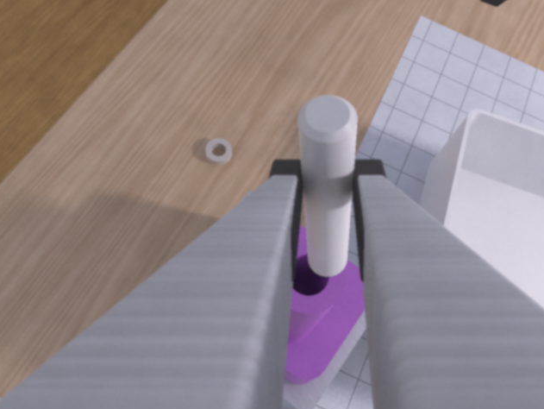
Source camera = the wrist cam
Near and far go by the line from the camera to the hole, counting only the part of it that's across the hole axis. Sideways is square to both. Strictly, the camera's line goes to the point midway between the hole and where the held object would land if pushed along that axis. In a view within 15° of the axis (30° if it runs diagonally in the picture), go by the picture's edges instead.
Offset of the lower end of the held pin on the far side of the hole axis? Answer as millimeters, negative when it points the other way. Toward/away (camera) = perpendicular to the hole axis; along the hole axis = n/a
5.7

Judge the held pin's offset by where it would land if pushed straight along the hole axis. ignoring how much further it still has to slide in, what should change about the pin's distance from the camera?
make it closer

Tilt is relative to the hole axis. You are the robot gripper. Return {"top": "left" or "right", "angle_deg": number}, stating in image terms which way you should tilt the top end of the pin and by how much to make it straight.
{"top": "right", "angle_deg": 11.8}

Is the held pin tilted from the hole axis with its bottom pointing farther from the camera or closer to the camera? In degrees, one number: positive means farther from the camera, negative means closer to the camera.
-1.3

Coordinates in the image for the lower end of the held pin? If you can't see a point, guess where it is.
[327, 259]

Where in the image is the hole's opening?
[308, 274]

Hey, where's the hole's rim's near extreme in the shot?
[297, 292]

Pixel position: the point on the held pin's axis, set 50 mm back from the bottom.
[327, 188]

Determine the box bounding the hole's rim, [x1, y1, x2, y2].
[287, 254, 329, 295]

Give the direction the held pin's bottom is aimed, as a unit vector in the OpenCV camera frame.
[0.00, 0.53, 0.85]

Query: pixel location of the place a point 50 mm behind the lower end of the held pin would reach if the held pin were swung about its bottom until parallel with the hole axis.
[358, 209]

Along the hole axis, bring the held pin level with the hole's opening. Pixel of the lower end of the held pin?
[323, 265]

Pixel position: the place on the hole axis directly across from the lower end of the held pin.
[311, 269]
